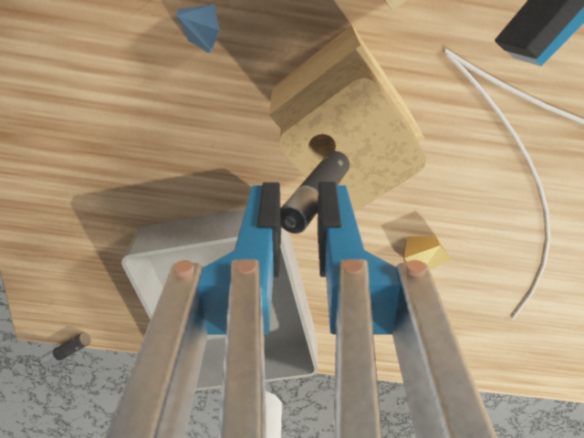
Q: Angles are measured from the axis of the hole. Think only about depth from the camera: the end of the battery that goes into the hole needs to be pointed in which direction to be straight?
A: Toward the camera
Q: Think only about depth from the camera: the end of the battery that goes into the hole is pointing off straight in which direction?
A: Away from the camera
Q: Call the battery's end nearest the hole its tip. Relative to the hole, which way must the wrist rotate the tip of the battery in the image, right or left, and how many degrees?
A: Left, 22.8 degrees
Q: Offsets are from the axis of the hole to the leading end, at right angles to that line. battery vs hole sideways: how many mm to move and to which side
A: 5 mm, left
